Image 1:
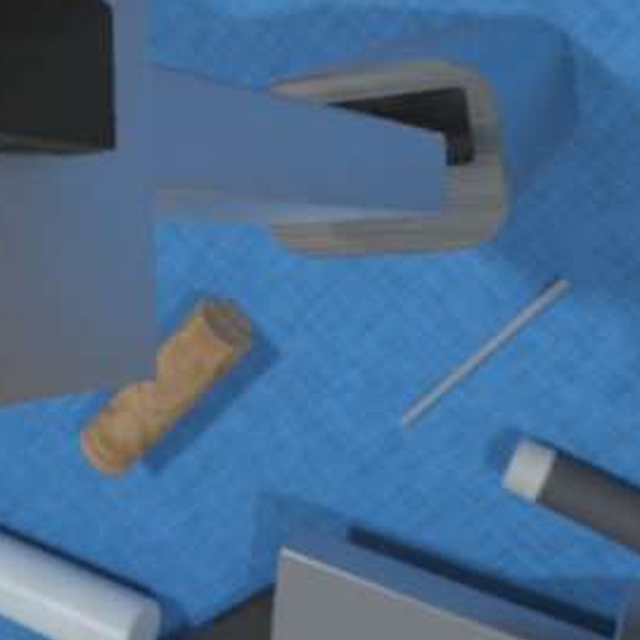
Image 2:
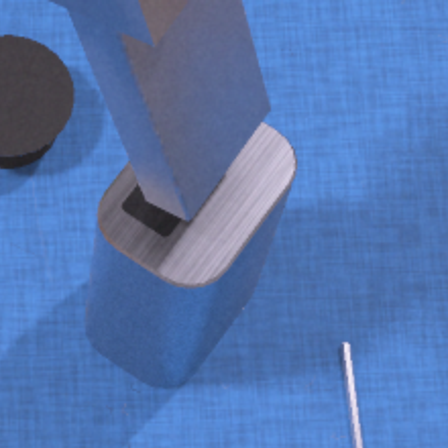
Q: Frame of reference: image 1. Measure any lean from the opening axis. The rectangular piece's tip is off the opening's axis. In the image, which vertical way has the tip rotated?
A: Down
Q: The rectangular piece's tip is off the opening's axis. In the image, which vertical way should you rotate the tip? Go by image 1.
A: Up
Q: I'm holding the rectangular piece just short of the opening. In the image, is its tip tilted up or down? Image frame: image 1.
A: Down
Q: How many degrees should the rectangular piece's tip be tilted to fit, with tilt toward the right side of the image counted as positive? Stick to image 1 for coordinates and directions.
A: -8.0°
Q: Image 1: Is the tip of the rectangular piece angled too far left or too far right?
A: Too far right
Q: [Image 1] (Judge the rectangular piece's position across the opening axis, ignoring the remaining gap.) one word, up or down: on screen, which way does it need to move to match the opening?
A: up
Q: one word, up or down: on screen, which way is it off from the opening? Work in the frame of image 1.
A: down
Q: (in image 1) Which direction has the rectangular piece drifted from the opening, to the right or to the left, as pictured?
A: It has drifted to the right.
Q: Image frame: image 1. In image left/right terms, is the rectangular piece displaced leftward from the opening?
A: No
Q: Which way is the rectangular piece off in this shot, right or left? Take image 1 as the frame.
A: It's off to the right.
